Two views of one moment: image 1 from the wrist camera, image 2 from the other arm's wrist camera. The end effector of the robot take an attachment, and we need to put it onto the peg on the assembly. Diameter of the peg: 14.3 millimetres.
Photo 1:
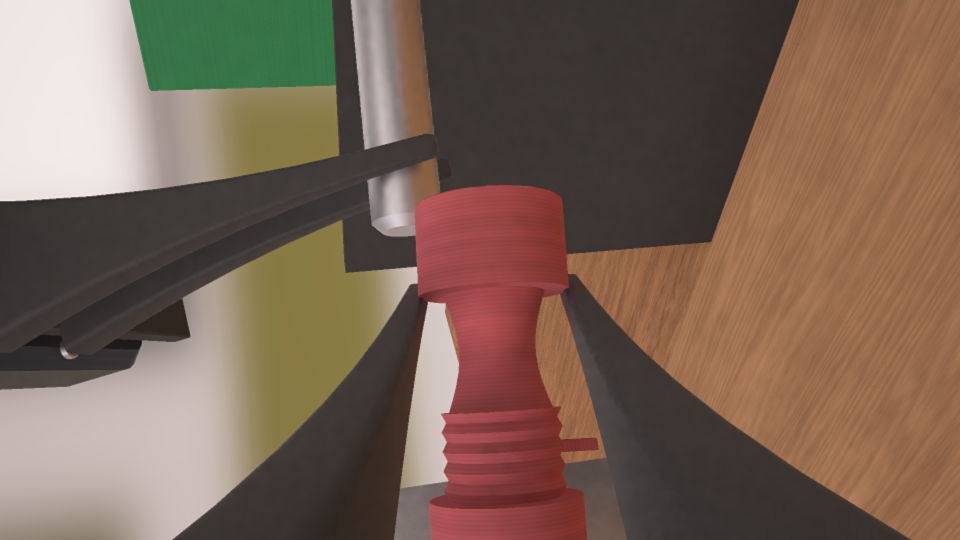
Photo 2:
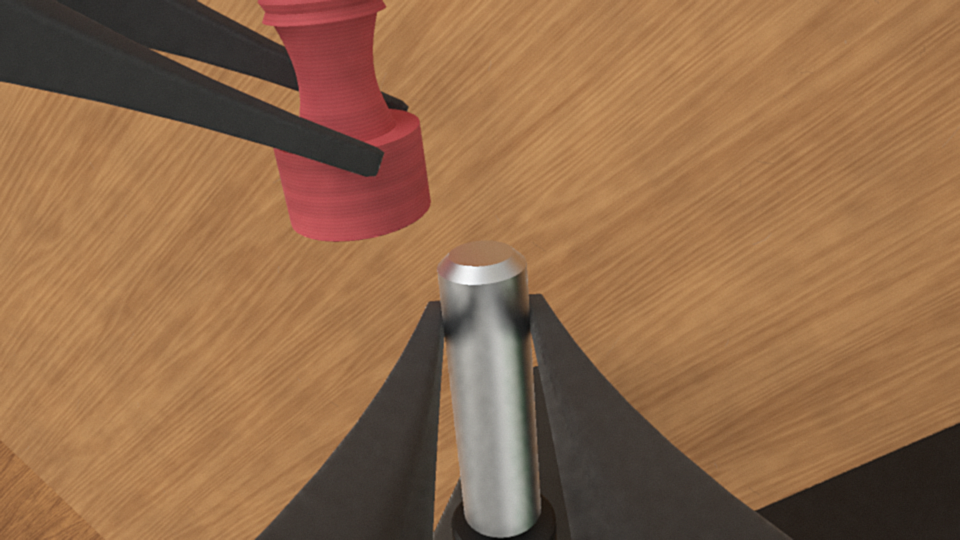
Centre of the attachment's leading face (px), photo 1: x=488, y=205
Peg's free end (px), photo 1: x=408, y=230
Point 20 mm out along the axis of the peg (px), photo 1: x=418, y=330
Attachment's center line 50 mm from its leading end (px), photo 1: x=507, y=512
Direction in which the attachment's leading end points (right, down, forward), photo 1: [-0.06, -0.98, 0.17]
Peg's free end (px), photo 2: x=480, y=253
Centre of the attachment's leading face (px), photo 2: x=361, y=211
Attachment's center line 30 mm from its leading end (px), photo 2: x=329, y=39
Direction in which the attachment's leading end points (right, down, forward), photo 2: [0.10, 0.88, 0.46]
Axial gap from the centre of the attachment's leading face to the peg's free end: 2.1 mm
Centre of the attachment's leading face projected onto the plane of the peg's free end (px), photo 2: x=363, y=222
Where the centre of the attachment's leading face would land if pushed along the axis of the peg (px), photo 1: x=486, y=193
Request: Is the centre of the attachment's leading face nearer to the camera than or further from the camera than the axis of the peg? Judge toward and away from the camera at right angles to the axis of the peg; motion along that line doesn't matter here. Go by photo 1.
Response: Nearer
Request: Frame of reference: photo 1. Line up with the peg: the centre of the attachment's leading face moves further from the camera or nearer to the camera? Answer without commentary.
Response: Further
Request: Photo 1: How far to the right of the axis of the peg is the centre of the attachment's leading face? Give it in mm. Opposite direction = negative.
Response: 15.0
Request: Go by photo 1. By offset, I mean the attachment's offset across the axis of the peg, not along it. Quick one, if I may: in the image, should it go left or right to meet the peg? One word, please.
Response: left
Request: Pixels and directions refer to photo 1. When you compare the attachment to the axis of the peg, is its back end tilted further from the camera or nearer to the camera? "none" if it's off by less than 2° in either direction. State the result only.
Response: none
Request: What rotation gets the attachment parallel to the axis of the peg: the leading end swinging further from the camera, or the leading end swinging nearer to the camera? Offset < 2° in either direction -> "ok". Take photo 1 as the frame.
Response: ok
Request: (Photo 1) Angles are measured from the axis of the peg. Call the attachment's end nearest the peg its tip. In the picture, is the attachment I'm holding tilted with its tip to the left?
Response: No
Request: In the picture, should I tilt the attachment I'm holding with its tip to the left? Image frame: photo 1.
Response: Yes
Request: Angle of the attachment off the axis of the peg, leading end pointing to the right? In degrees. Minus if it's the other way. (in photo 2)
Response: 1
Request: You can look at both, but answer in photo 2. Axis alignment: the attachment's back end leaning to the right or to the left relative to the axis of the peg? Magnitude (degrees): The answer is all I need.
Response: Left, 1°
